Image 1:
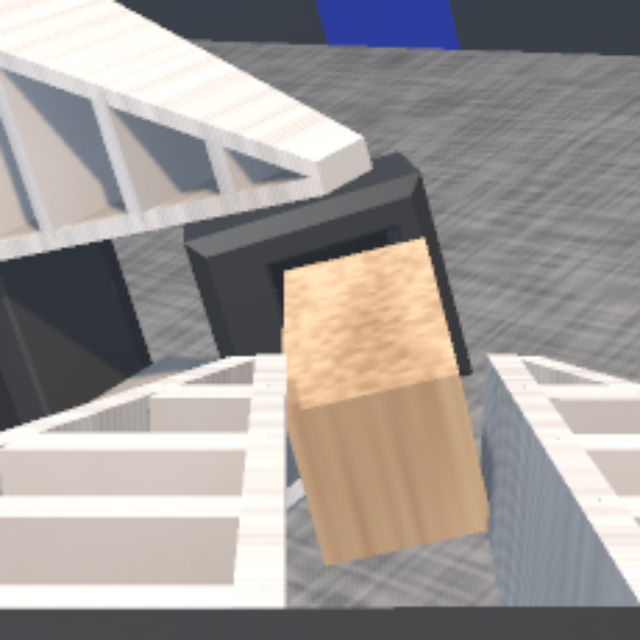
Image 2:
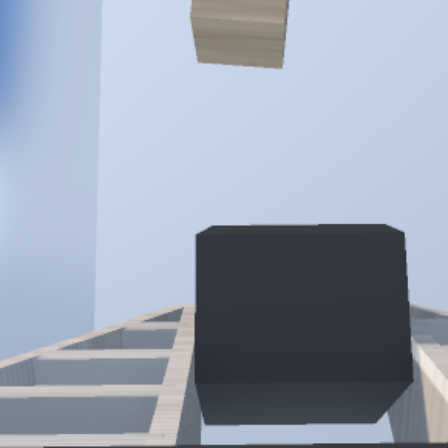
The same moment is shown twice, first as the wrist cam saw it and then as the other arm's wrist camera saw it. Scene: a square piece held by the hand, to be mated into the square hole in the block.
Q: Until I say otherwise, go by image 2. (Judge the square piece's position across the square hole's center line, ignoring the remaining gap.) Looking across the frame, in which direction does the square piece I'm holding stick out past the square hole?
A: To the left.
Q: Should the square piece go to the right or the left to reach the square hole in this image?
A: The right
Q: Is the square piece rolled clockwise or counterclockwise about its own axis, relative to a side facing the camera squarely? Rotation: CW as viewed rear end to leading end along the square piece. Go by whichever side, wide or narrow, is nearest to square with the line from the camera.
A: clockwise
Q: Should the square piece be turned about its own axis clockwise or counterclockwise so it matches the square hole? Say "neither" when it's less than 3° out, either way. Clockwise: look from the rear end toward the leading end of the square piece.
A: neither
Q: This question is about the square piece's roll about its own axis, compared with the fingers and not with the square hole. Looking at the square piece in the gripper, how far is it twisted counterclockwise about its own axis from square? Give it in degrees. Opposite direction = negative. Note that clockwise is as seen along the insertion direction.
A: +14
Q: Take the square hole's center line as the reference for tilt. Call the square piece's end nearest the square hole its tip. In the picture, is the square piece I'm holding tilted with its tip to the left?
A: Yes
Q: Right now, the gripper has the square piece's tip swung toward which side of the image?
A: Left
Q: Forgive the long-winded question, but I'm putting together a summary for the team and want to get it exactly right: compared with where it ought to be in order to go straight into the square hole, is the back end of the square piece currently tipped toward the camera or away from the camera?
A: Toward
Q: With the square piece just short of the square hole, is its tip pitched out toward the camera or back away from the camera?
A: Back away from the camera
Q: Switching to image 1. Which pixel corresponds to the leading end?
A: (370, 320)
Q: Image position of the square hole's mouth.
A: (350, 310)
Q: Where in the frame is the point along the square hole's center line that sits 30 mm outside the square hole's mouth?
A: (388, 388)
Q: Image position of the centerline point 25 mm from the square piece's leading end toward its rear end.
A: (387, 451)
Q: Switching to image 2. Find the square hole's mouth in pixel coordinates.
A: (292, 265)
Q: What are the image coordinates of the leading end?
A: (238, 44)
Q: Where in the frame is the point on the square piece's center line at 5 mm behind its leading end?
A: (242, 8)
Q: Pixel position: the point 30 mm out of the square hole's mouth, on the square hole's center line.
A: (286, 47)
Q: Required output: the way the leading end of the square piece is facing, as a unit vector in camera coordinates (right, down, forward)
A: [-0.10, 0.99, -0.13]
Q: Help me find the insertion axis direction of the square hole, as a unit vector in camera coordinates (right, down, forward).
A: [0.01, 0.97, -0.23]
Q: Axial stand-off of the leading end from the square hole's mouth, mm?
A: 30.6 mm
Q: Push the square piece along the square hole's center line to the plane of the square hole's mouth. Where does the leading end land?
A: (241, 265)
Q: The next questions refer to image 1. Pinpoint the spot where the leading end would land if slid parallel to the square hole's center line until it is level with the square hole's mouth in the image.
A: (334, 251)
